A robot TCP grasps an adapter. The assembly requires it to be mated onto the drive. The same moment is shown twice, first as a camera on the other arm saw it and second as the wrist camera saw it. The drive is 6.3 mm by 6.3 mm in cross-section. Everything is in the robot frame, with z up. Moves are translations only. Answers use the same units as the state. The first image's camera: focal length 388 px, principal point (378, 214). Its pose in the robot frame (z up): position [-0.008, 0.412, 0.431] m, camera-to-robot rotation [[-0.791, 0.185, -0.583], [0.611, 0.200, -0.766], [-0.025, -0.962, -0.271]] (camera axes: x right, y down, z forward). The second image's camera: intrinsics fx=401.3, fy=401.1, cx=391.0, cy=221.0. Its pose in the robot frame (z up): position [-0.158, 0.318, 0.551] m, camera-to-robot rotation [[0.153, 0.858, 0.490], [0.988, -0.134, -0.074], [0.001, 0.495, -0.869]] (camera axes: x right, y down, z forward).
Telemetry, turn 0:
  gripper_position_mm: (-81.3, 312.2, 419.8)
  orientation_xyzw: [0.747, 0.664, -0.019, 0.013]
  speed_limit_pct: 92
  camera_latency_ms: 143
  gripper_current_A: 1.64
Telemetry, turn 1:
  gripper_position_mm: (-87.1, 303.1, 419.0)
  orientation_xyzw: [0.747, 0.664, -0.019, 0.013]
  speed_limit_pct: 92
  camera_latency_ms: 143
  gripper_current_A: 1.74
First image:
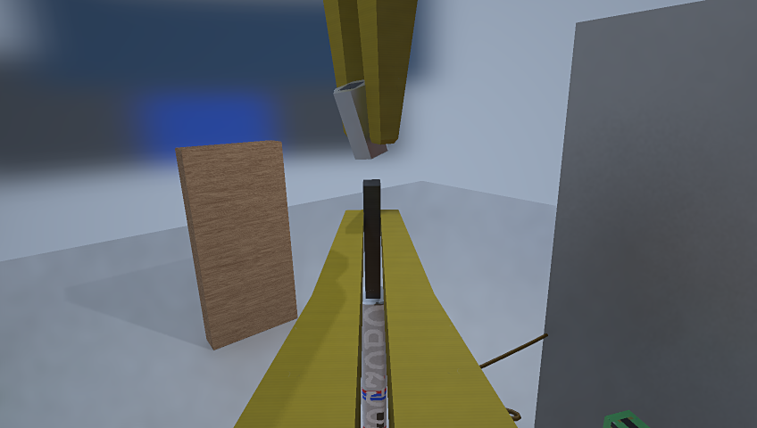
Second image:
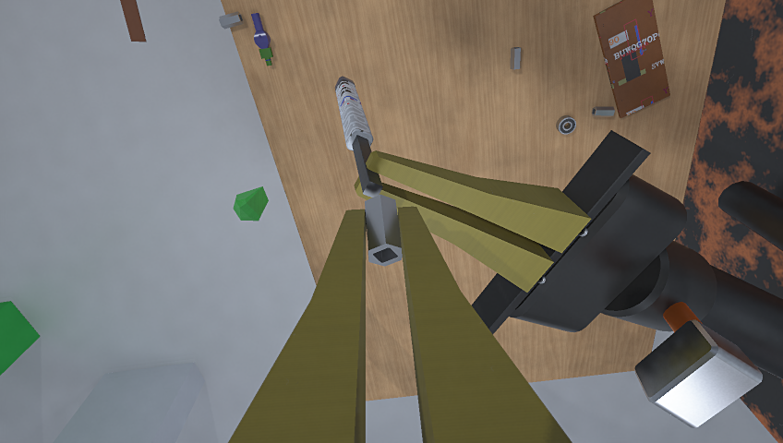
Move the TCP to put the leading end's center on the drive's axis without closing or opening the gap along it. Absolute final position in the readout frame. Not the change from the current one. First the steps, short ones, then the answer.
Now at (-87.1, 303.1, 419.0)
Move by (-0.6, -1.0, 0.2)
x: -87.1 - 0.6 = -87.7
y: 303.1 - 1.0 = 302.1
z: 419.0 + 0.2 = 419.2
Final answer: (-87.7, 302.1, 419.2)
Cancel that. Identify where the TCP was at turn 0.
(-81.3, 312.2, 419.8)
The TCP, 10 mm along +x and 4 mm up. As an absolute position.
(-77.1, 303.1, 423.0)
